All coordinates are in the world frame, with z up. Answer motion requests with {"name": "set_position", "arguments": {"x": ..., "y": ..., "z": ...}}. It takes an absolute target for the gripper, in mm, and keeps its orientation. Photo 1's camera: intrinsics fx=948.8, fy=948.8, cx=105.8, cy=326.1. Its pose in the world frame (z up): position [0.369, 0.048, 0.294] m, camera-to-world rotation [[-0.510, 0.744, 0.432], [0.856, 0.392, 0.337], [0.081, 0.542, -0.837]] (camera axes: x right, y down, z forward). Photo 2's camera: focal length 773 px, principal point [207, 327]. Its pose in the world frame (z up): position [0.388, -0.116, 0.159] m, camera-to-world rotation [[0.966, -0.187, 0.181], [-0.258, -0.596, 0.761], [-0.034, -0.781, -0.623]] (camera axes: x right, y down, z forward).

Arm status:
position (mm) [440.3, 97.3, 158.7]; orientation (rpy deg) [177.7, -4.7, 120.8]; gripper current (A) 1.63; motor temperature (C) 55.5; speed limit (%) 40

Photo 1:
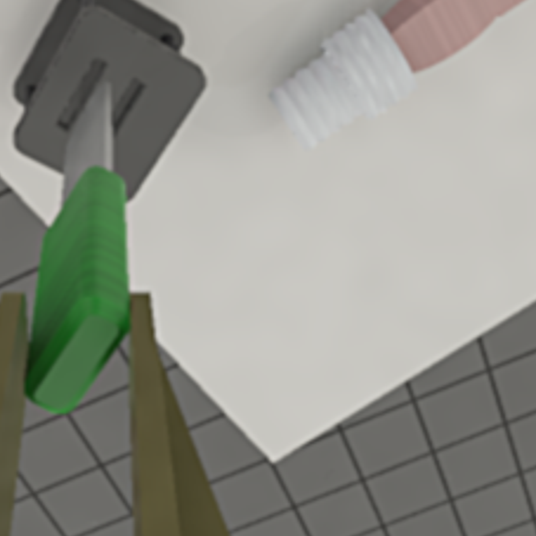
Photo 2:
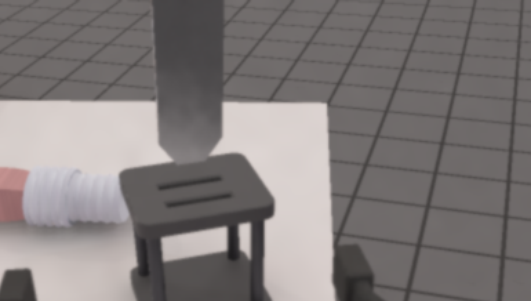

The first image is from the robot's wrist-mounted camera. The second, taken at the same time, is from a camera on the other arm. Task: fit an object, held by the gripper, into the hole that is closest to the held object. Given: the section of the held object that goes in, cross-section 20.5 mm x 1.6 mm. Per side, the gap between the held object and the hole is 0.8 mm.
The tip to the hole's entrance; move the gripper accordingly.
{"name": "set_position", "arguments": {"x": 442.5, "y": 97.2, "z": 145.0}}
